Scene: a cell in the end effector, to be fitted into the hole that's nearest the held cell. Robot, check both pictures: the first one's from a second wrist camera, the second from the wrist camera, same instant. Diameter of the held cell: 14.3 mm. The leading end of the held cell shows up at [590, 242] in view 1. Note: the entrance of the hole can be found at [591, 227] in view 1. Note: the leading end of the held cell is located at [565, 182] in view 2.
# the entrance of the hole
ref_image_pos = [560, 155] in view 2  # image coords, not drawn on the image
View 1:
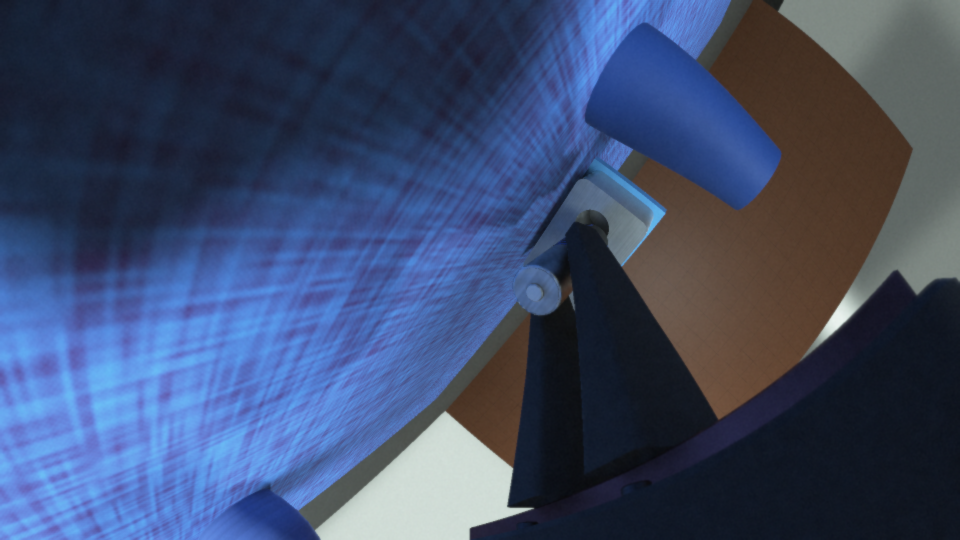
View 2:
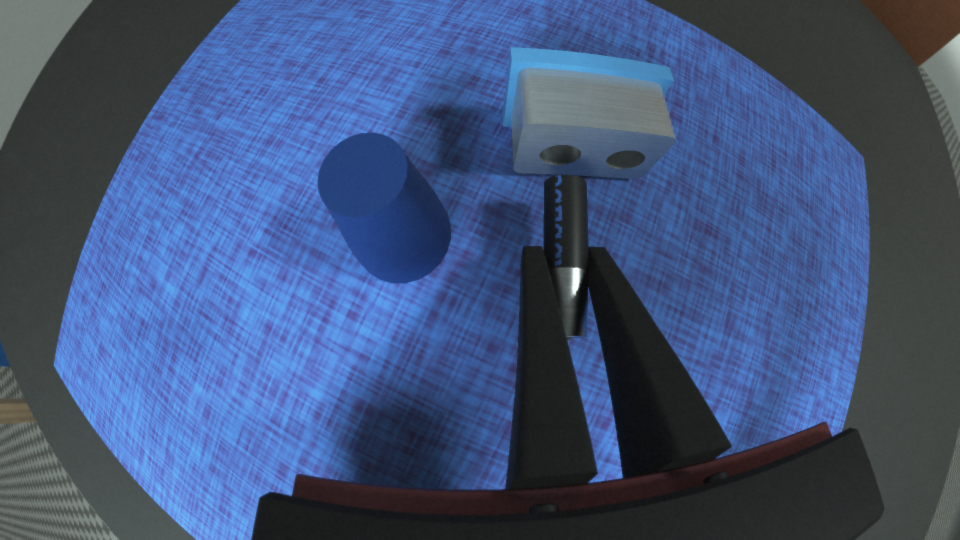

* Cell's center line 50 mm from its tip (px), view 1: [535, 291]
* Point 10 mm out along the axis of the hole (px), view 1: [584, 234]
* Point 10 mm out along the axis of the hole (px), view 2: [562, 180]
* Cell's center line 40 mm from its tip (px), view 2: [564, 304]
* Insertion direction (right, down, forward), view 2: [0.00, -0.98, 0.19]
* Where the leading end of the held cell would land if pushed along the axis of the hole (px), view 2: [562, 150]
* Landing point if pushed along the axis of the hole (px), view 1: [598, 232]
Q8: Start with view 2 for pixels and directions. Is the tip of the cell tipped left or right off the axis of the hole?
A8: Right
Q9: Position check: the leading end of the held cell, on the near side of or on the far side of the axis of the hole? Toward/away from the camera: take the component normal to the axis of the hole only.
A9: Near side
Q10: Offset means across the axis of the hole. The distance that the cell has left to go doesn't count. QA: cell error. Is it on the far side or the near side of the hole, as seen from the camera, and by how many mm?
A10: Near side, 4 mm
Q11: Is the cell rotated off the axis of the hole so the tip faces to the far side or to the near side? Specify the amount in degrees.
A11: Near side, 1°
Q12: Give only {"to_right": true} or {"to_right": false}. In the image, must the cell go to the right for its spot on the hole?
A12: {"to_right": false}
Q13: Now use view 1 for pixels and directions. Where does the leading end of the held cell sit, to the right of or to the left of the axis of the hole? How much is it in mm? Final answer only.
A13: Right, 3 mm
